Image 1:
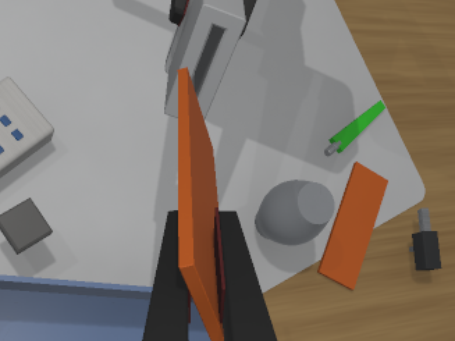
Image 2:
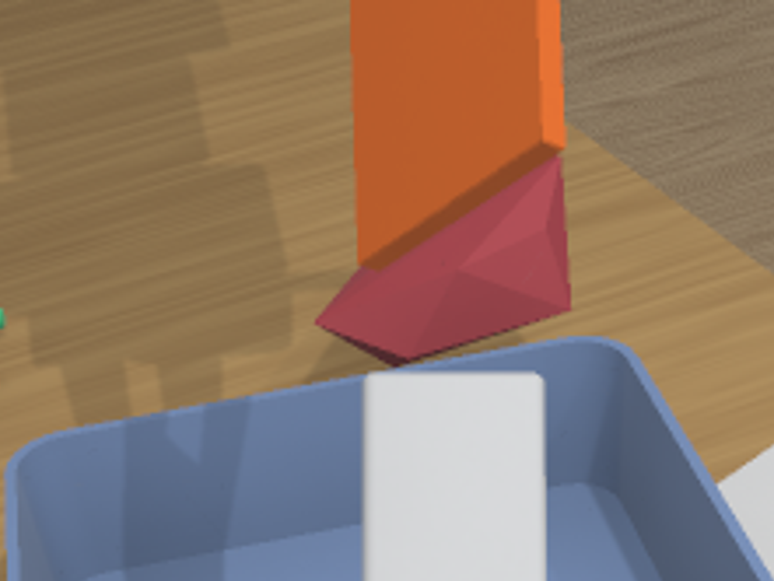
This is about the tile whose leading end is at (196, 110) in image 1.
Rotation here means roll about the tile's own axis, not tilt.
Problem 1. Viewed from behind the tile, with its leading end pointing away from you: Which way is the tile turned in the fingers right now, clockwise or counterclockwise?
Counterclockwise

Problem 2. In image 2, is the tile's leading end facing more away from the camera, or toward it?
Toward

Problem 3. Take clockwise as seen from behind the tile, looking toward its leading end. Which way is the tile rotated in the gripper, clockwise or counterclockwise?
Counterclockwise
